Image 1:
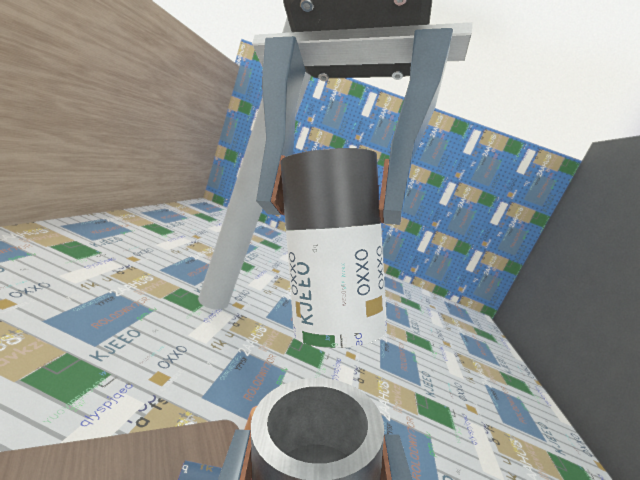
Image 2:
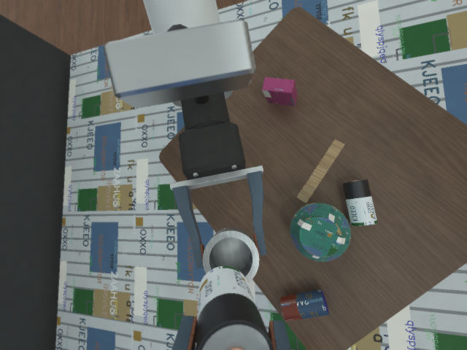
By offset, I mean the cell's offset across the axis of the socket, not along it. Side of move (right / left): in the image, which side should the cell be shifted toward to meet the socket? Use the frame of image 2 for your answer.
Right

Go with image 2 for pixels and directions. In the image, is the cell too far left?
Yes

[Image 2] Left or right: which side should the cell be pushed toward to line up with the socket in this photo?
right

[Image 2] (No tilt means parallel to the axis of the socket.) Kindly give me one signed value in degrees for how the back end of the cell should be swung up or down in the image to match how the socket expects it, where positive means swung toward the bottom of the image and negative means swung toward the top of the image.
-7.6°

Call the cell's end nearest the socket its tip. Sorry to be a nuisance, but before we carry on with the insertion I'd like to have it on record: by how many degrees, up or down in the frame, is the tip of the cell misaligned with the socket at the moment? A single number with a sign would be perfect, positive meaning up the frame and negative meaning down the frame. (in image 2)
+7.6°

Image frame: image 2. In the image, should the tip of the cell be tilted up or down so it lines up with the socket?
down

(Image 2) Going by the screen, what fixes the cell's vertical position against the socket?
Bring it higher

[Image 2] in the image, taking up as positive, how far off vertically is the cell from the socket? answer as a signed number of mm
-14.4 mm

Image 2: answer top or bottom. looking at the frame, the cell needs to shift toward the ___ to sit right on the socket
top

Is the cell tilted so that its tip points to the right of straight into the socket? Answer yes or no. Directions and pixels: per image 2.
no

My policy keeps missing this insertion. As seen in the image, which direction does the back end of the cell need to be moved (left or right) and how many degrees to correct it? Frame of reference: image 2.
Left, 7.2 degrees
